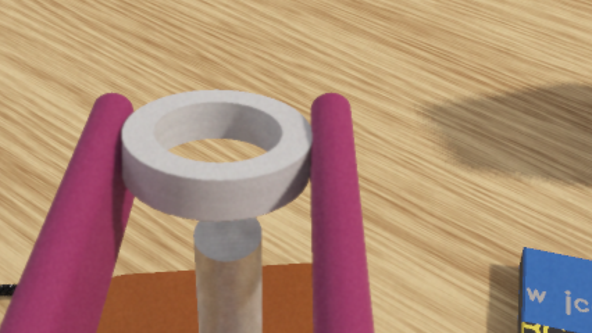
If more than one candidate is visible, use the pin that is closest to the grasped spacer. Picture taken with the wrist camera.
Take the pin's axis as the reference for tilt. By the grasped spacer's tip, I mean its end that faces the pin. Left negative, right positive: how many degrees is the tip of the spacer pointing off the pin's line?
-3°

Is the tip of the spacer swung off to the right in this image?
No.

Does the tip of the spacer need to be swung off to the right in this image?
Yes.

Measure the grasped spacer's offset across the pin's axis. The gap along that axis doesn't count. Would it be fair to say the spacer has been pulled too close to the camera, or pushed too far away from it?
pushed

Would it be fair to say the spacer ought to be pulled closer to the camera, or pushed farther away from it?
pulled

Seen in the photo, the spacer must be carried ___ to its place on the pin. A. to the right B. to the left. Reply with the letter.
A

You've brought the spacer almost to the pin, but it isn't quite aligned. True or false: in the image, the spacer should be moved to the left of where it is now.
False

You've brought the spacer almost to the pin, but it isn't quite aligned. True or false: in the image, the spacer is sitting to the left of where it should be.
True

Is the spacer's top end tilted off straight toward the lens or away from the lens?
Away from the lens, 14 degrees.

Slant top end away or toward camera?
toward
